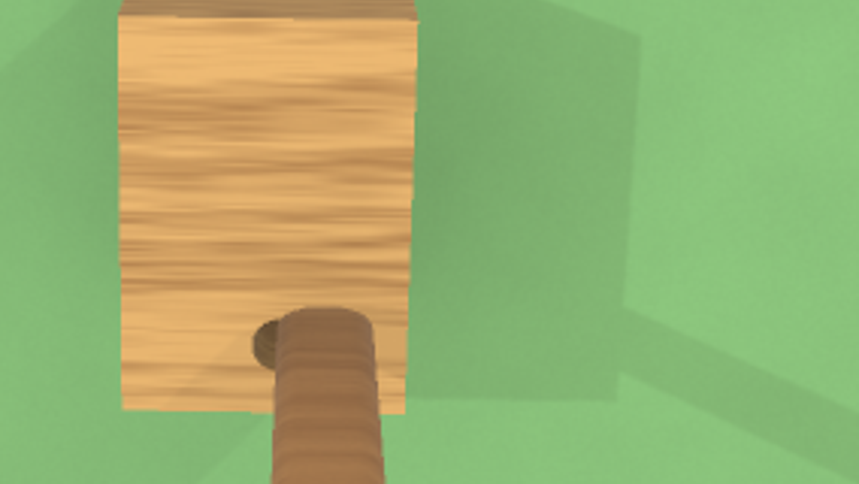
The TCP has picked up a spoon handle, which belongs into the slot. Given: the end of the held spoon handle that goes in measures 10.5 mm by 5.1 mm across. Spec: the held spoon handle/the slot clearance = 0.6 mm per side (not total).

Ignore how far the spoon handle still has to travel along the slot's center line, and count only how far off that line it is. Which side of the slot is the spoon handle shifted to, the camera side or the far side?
The camera side, 4 mm.

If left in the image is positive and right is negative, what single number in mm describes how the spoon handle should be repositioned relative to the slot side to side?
+2 mm

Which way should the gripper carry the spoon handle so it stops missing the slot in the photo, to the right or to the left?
It should carry it to the left.
